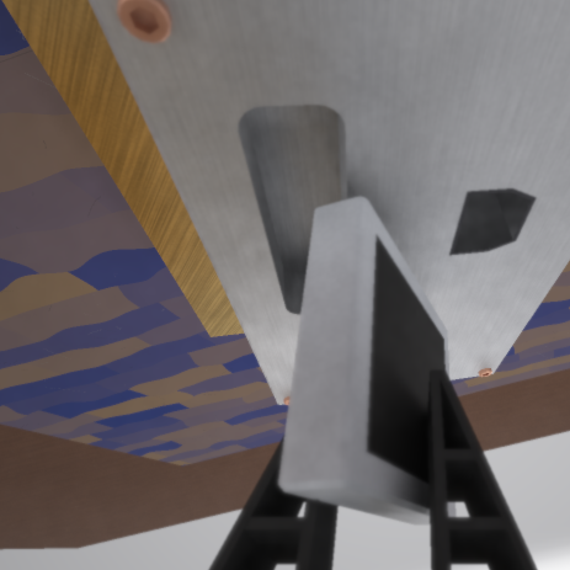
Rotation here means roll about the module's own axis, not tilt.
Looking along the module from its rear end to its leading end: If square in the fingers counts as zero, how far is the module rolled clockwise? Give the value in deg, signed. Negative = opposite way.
-20

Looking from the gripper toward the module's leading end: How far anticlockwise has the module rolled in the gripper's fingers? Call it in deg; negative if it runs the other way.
20
